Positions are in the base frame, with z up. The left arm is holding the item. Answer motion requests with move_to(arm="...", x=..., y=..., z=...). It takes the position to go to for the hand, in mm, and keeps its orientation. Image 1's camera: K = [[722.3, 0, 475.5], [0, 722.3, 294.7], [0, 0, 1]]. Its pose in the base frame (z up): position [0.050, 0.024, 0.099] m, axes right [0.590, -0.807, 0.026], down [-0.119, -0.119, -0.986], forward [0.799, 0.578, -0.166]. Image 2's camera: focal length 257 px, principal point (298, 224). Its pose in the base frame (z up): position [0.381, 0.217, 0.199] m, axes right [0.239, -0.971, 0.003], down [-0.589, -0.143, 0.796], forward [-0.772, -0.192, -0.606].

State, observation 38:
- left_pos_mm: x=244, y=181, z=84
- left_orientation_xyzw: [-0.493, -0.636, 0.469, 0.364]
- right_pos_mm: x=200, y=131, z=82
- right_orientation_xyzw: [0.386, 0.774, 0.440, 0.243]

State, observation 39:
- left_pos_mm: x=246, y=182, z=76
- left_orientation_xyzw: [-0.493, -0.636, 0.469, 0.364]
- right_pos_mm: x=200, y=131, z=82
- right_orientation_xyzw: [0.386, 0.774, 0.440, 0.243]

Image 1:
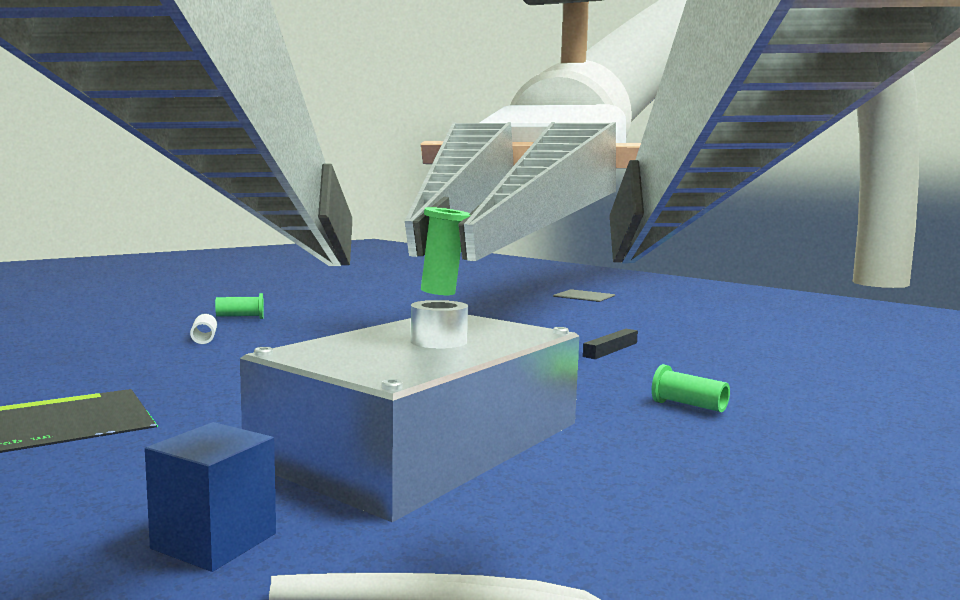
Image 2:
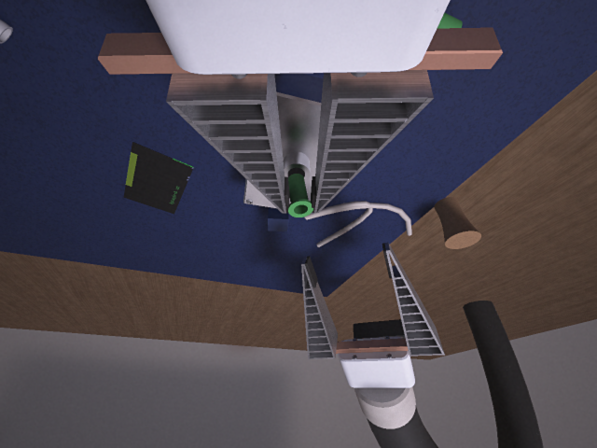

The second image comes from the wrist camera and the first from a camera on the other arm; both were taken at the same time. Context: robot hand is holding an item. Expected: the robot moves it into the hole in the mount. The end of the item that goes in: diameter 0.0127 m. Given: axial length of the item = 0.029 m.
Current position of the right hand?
x=200, y=131, z=82

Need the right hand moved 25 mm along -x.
move_to(arm="right", x=175, y=131, z=82)
